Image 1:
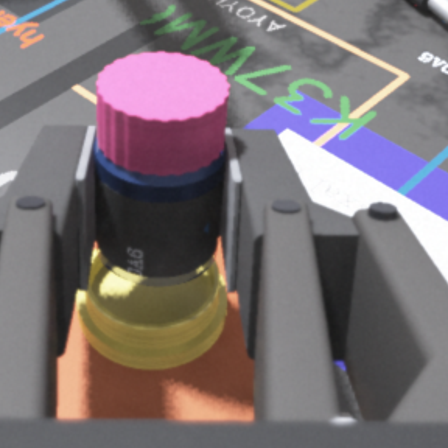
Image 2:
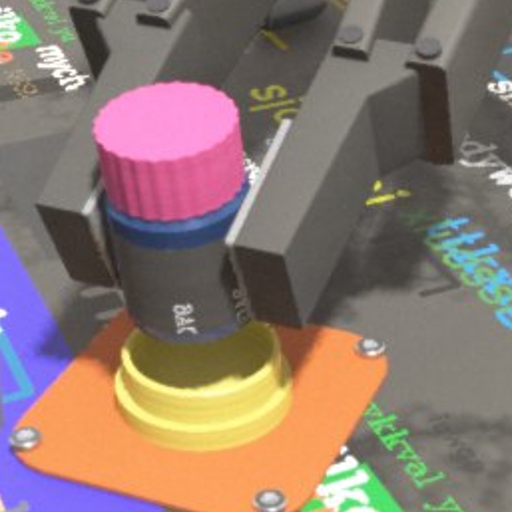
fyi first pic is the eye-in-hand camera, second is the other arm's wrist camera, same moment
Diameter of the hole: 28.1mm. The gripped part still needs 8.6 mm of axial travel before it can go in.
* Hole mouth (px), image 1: [152, 274]
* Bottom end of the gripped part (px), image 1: [156, 251]
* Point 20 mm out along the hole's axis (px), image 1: [152, 211]
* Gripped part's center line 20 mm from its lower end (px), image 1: [159, 176]
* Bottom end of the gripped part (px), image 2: [196, 306]
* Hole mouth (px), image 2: [201, 347]
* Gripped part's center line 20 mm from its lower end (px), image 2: [182, 221]
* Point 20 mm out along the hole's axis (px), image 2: [195, 259]
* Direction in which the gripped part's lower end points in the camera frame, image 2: [0.05, 0.71, 0.70]
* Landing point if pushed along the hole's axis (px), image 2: [199, 343]
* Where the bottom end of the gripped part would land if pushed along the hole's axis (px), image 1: [156, 277]
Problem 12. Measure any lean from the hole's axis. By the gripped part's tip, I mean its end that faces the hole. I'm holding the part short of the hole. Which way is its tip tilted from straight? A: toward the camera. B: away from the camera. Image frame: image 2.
B
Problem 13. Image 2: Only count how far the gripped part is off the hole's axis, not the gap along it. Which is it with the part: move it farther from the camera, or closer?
Move it closer to the camera, 1 mm.
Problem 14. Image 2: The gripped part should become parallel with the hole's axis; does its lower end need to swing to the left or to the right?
Left
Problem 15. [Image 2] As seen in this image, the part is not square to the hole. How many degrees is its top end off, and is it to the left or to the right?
4 degrees, to the left
